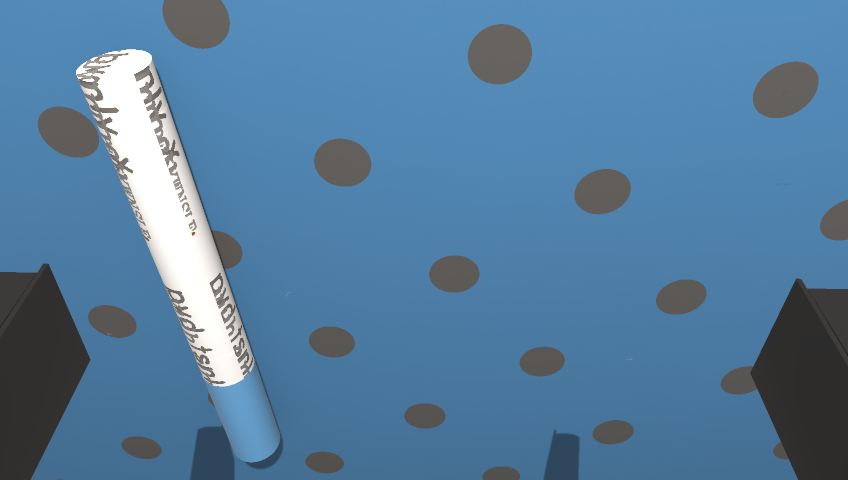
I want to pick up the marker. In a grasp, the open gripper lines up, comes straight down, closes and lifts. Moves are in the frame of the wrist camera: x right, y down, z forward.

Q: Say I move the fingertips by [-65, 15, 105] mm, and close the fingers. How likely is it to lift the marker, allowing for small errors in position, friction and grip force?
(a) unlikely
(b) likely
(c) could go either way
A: a
